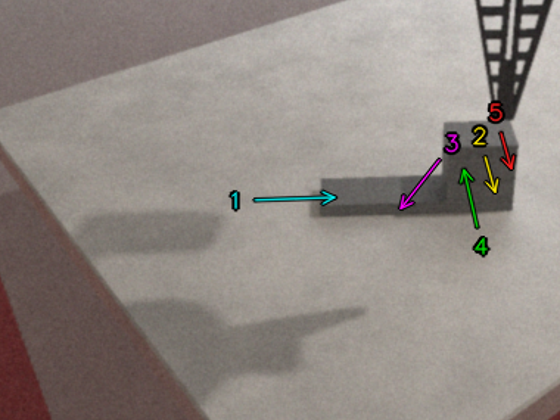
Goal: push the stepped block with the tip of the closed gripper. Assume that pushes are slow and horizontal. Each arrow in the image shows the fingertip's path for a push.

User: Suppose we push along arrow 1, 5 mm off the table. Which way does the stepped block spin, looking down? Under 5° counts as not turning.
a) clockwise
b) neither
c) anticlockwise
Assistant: b
